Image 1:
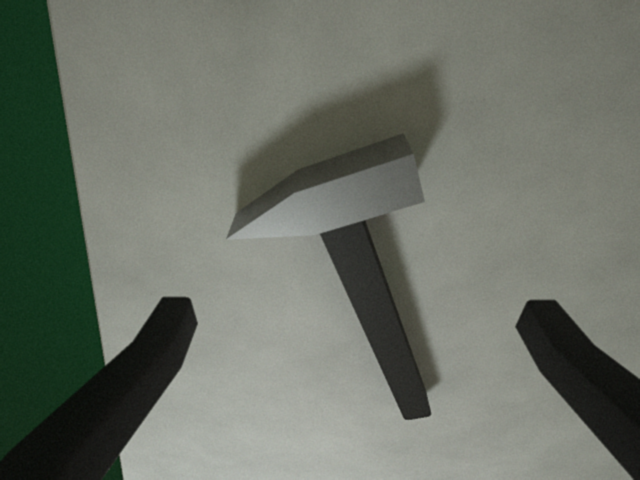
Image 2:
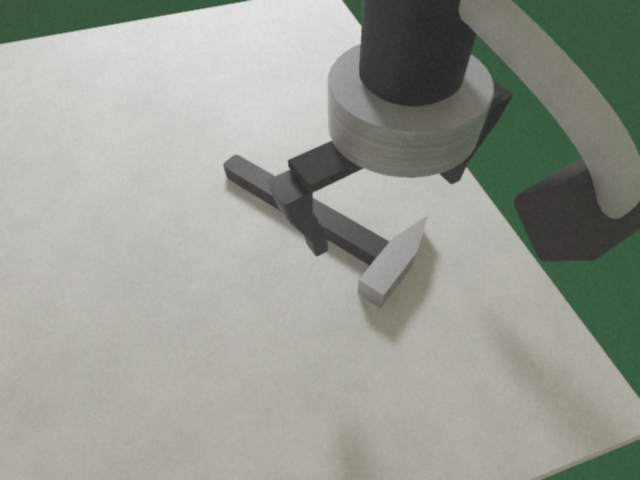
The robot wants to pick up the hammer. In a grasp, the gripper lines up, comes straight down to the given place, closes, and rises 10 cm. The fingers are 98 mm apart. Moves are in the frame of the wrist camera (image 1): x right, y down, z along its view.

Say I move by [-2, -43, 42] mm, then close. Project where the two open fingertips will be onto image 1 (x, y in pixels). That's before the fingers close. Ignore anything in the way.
[223, 189] and [460, 190]

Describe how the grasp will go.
It's held firmly, and lifts cleanly.
